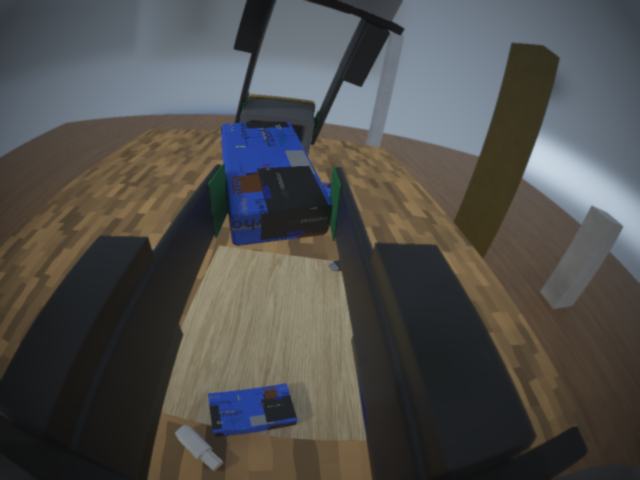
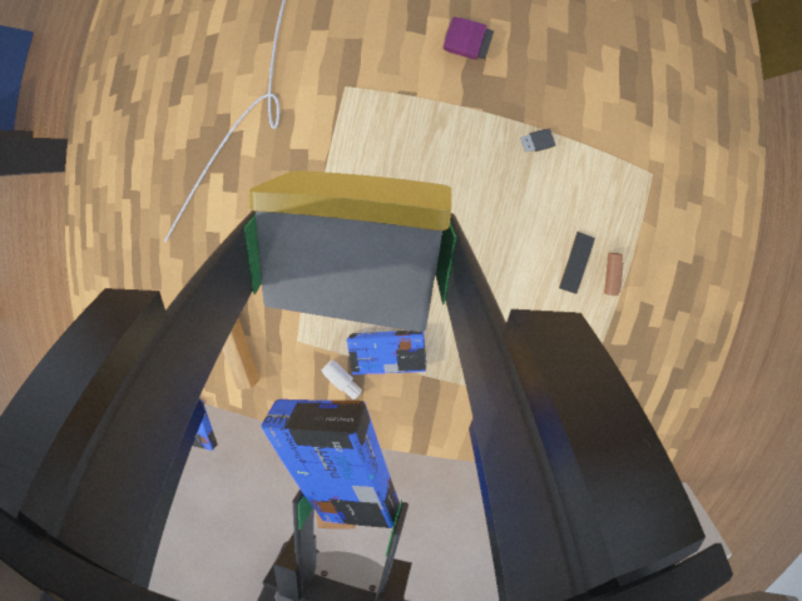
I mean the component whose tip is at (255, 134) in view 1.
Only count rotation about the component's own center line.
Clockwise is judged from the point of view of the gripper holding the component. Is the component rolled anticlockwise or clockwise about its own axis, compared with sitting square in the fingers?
clockwise
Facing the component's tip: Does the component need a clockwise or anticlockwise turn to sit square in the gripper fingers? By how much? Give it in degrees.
5.0° clockwise
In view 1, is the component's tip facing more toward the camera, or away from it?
away
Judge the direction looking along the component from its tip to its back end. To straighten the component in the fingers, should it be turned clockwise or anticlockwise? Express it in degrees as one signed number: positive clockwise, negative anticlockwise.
5.0
